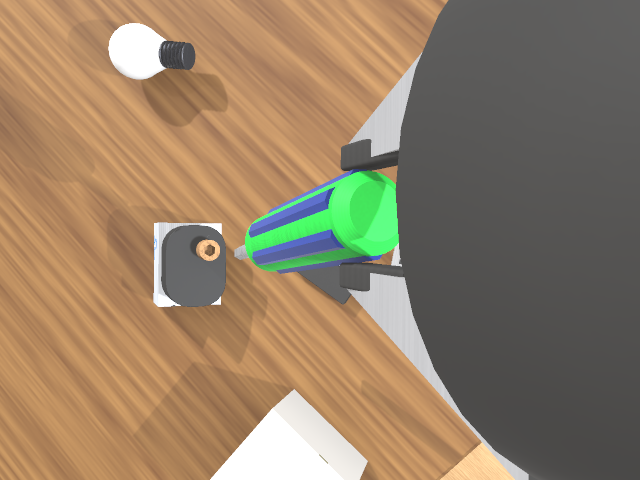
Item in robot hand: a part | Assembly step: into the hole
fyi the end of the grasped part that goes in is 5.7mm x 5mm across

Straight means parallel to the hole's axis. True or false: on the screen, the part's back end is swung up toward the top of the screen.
True

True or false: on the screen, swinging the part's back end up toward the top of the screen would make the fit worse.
True

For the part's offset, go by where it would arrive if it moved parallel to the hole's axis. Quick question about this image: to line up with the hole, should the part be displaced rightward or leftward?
It should be displaced leftward.

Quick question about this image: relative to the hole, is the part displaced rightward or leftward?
It's displaced rightward.
